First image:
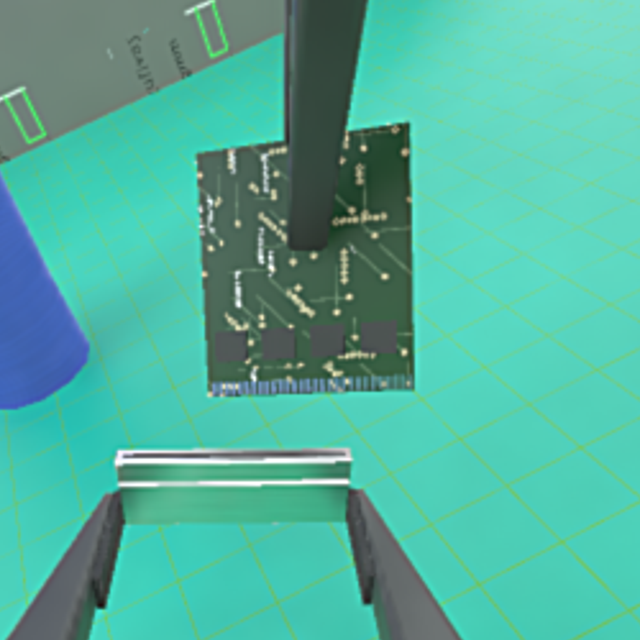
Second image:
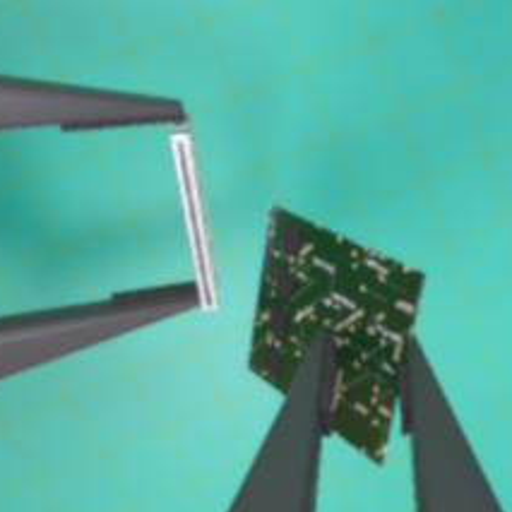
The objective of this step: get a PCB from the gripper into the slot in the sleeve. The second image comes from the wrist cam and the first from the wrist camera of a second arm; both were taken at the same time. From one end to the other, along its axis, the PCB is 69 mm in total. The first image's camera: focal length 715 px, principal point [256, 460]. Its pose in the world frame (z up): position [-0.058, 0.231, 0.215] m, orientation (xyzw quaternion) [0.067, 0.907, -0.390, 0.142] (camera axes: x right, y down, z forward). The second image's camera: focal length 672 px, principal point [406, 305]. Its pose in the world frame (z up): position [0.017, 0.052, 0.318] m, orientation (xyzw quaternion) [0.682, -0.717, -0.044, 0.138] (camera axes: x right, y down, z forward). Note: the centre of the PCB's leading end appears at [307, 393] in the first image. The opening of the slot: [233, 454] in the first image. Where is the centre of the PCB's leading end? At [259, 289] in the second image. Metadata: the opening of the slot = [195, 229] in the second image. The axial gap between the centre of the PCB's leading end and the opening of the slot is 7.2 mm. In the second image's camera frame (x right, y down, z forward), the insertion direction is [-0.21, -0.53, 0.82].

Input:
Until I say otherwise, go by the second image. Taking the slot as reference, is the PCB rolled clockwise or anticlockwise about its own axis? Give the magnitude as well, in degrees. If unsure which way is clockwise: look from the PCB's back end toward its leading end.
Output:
Clockwise, 18°

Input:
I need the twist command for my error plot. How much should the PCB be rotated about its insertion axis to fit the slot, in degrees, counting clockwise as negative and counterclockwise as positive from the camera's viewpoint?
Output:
18°

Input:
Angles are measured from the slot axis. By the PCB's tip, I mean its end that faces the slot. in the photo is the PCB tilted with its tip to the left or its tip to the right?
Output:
left

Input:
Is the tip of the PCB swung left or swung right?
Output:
It's swung left.

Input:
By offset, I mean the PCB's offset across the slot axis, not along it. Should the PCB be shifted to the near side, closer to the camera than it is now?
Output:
Yes

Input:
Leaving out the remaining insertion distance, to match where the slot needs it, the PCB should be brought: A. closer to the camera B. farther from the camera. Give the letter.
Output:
A

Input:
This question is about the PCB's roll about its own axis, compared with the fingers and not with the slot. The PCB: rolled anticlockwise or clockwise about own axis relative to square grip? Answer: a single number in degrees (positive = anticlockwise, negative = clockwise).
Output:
-16

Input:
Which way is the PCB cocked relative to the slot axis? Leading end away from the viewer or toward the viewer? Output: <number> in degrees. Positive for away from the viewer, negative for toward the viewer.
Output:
8

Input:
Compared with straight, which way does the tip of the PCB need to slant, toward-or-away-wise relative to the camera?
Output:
Toward the camera
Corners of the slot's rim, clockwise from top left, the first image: [124, 453], [342, 451], [343, 456], [123, 458]
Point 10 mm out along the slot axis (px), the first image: [233, 424]
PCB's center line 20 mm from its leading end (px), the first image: [305, 321]
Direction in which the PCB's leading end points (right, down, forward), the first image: [0.04, 0.99, 0.11]
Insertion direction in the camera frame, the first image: [0.00, 0.77, 0.64]
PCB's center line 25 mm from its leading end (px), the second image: [305, 316]
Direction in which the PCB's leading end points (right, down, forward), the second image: [-0.71, -0.36, 0.61]
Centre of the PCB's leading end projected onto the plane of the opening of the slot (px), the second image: [259, 278]
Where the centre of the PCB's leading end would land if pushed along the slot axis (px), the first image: [306, 414]

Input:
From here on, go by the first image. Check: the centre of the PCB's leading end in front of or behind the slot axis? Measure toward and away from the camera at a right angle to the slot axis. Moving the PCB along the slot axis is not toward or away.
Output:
Behind

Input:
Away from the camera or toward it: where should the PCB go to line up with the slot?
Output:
Toward it
